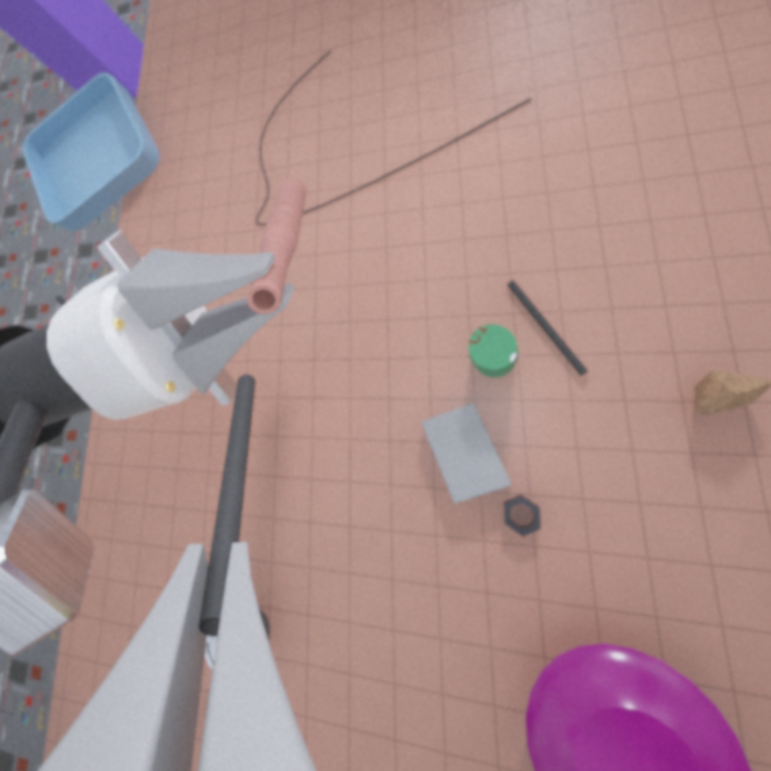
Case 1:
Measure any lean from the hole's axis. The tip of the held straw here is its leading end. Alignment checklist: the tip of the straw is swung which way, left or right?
left
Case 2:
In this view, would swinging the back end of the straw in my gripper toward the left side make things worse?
No
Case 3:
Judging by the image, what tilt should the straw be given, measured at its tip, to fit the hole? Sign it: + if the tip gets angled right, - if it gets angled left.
4°
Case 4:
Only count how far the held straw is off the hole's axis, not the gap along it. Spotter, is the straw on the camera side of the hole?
No
